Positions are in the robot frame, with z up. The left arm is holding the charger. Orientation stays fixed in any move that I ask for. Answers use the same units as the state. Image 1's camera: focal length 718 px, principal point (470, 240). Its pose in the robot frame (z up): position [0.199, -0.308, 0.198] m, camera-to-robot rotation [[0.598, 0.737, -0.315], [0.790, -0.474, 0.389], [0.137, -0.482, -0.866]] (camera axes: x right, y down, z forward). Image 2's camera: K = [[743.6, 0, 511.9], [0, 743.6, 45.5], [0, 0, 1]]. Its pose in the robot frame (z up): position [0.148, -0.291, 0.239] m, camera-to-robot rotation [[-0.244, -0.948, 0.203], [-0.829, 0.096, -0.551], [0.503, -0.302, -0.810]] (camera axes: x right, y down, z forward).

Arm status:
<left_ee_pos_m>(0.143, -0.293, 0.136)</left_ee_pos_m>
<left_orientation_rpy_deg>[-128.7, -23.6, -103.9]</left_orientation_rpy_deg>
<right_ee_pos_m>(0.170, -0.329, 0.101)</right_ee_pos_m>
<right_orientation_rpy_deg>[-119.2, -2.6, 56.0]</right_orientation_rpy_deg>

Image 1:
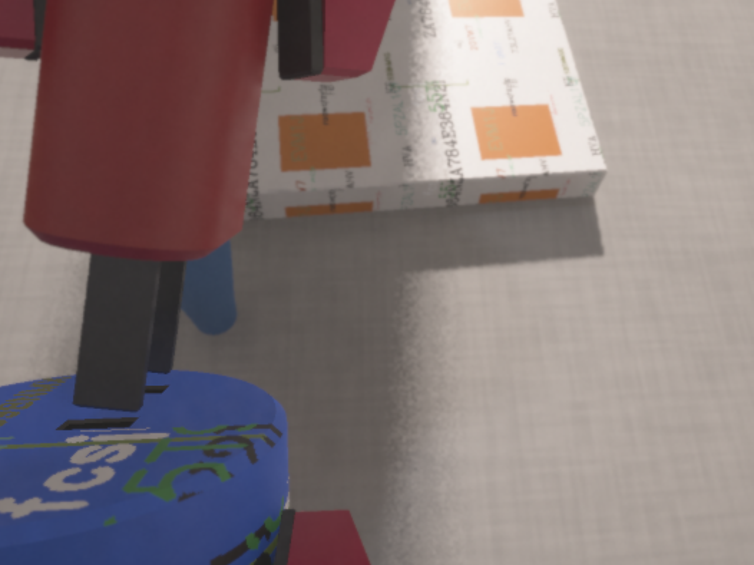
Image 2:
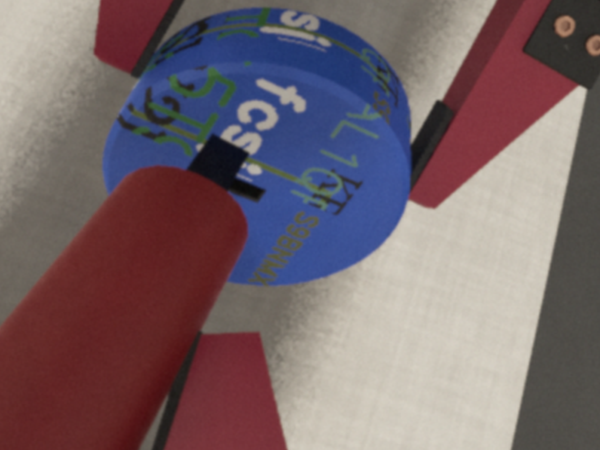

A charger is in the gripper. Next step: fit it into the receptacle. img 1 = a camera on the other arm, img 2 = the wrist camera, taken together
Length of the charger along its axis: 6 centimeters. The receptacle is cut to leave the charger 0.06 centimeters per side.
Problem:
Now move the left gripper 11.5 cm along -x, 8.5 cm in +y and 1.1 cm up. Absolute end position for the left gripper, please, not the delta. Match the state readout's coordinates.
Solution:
(0.028, -0.208, 0.147)
